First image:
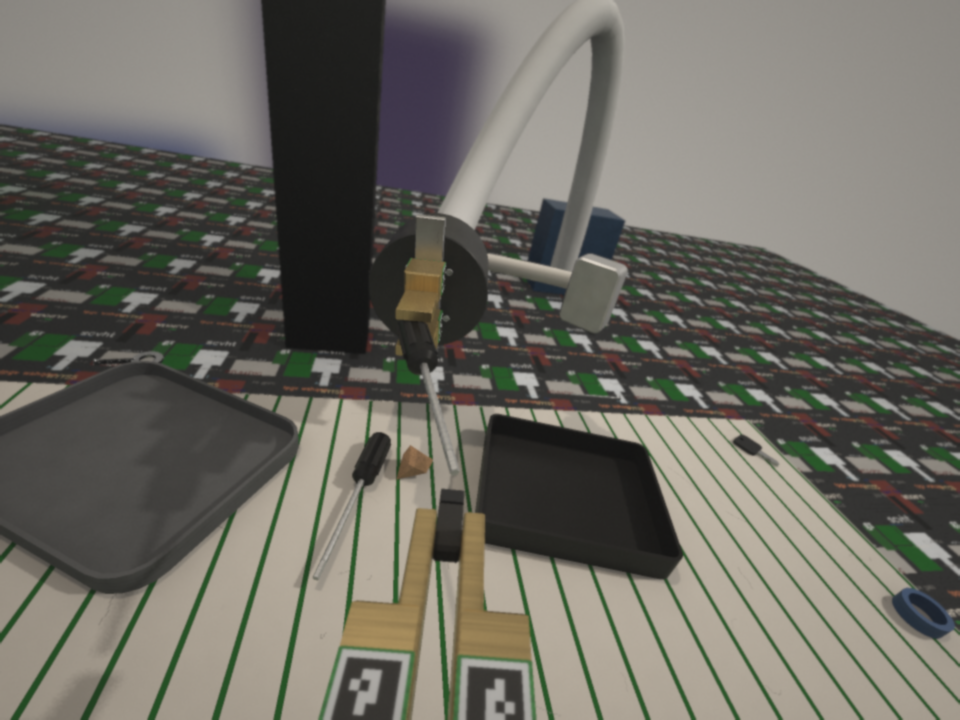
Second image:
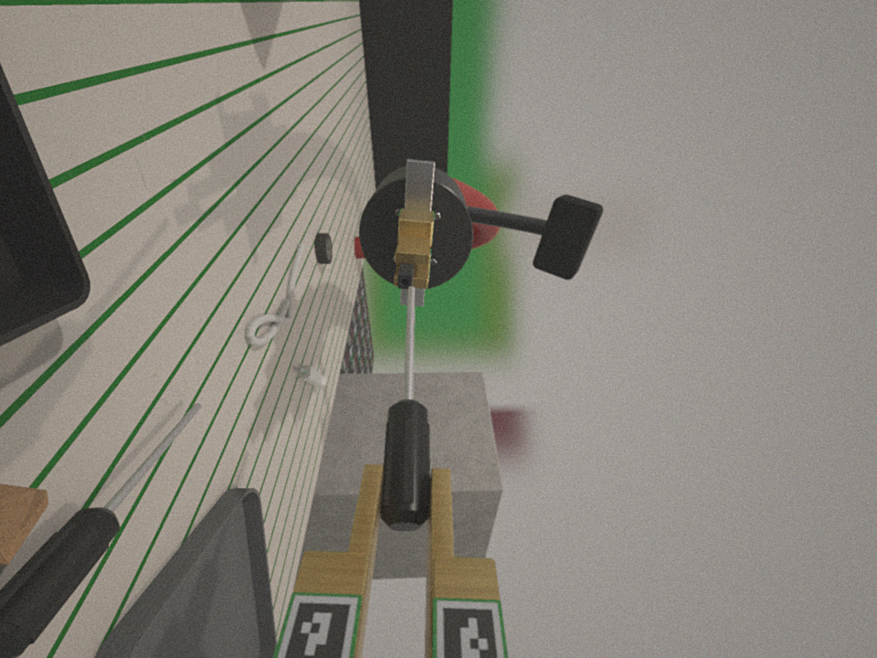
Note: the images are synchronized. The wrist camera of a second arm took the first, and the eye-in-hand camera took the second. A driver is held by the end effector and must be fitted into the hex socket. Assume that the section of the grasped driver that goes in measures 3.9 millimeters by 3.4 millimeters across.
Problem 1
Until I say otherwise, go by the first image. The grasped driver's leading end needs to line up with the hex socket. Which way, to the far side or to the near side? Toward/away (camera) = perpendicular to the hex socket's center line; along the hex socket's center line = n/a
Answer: far side
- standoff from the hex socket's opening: 7.7 mm
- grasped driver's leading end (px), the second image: (411, 288)

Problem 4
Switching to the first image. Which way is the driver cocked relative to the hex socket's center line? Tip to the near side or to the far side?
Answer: far side
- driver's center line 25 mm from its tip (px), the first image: (441, 427)
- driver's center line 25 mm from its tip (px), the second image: (410, 323)
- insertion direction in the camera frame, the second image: [-0.01, -0.51, 0.86]

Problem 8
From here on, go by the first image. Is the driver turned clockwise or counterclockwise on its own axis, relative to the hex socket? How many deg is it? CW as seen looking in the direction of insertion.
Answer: Hard to tell from this view: somewhere between 15° clockwise and 16° counterclockwise. I'd look again from closer, or from another side.
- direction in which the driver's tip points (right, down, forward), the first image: [0.27, 0.55, -0.79]
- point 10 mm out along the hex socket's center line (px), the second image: (403, 289)
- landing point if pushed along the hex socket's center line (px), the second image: (412, 282)
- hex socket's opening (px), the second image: (404, 282)
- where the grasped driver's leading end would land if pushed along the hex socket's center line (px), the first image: (453, 488)
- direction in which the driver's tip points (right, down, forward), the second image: [-0.03, -0.74, 0.67]
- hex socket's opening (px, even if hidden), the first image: (452, 496)
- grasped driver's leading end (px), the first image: (455, 472)
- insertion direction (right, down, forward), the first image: [-0.02, 0.50, -0.87]

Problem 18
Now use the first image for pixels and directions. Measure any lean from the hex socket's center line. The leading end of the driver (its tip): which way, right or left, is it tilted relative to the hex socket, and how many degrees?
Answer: Right, 17°

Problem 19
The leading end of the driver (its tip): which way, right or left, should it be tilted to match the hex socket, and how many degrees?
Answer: Left, 17°

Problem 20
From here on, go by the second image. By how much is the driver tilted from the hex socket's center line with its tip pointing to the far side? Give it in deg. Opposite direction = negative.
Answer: -17
